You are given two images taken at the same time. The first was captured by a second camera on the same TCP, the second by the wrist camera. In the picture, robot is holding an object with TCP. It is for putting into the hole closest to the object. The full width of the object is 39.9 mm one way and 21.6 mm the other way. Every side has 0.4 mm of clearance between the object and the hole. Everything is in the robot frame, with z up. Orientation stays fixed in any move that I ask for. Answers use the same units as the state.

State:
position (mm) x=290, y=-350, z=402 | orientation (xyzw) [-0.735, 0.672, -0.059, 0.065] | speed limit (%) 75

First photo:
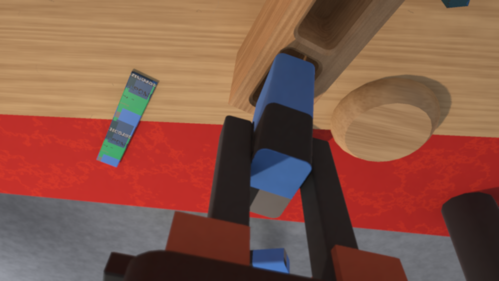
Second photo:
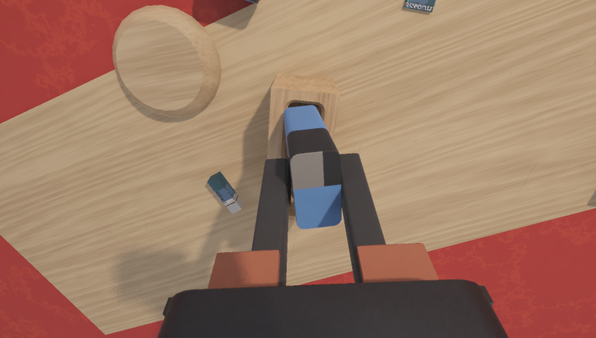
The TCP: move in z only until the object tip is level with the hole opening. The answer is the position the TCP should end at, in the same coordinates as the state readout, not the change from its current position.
x=290, y=-350, z=399
